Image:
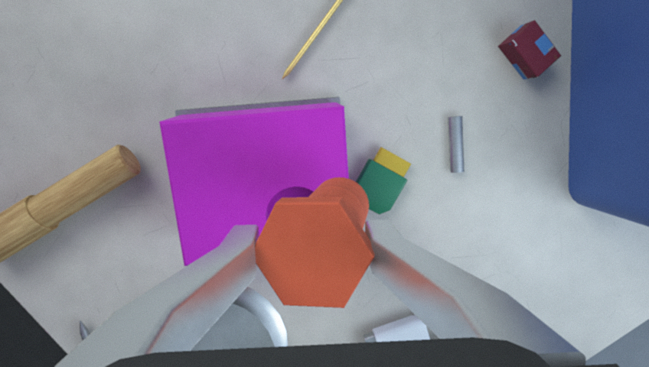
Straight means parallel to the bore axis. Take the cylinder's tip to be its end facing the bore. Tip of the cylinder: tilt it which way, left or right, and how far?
14.6° to the left
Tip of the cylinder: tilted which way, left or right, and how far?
14.6° to the right
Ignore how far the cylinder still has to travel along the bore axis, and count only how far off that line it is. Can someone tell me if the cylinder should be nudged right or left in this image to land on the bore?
It should be nudged left.
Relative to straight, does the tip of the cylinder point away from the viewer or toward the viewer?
away
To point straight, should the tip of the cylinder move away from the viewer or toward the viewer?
toward
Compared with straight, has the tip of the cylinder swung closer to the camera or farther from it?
farther
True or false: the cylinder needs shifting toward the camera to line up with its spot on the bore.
False
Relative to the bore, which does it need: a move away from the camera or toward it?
away
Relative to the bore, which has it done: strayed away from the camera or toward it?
toward
